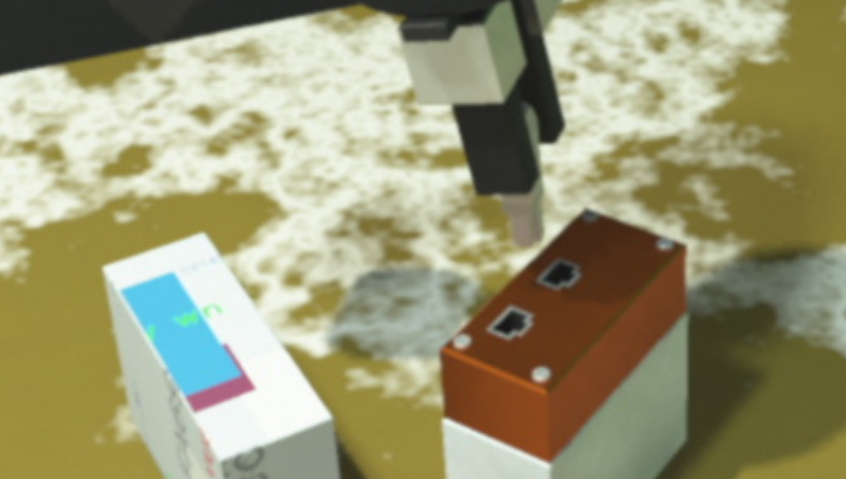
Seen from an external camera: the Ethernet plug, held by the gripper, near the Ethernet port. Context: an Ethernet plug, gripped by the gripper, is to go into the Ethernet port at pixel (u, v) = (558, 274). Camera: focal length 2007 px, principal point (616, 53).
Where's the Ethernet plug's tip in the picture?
(527, 236)
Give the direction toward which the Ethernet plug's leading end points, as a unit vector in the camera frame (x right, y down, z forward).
[0.06, 0.81, 0.58]
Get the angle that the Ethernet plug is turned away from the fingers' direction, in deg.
10
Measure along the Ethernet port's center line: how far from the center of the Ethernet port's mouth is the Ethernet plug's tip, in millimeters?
11 mm
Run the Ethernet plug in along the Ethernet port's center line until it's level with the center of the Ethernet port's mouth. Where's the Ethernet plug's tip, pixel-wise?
(528, 261)
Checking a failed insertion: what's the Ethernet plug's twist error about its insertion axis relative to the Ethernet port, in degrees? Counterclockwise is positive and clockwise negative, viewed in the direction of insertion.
16°
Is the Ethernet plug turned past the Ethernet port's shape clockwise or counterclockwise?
counterclockwise
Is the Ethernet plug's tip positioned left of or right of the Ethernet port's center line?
left
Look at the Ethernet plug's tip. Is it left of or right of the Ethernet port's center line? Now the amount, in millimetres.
10 mm left
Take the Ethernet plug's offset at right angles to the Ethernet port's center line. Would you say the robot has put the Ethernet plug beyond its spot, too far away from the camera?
Yes
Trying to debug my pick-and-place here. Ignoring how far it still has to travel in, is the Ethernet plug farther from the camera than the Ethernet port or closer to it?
Farther
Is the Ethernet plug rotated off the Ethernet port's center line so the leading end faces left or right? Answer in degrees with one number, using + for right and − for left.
+3
